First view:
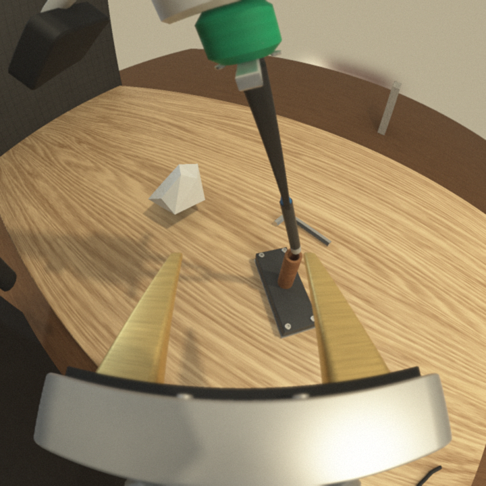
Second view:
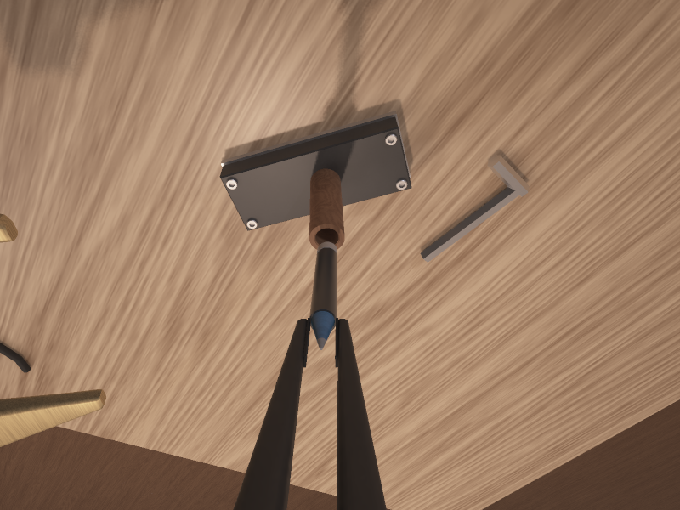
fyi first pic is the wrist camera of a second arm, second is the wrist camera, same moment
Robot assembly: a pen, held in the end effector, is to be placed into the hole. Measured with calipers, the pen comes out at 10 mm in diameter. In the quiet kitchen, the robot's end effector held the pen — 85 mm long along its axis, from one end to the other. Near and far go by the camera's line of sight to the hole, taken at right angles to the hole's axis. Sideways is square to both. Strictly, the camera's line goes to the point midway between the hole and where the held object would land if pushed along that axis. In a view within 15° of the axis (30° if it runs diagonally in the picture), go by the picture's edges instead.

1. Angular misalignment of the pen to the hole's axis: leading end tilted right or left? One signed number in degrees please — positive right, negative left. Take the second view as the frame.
2
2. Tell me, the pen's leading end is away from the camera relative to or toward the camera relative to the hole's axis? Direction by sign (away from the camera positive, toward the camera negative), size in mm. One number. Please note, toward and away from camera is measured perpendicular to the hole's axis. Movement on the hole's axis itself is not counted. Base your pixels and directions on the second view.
0.9
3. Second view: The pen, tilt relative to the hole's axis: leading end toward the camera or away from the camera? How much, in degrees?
Away, 17°
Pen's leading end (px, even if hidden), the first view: (296, 250)
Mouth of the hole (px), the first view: (293, 255)
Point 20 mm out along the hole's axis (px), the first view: (297, 243)
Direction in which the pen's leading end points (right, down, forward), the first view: [0.28, 0.56, 0.78]
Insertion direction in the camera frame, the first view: [-0.02, 0.61, 0.79]
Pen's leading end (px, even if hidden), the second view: (327, 250)
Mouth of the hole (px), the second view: (327, 238)
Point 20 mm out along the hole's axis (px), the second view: (327, 264)
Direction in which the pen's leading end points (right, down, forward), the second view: [0.00, -0.38, 0.92]
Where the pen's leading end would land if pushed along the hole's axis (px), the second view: (327, 239)
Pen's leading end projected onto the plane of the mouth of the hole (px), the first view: (294, 255)
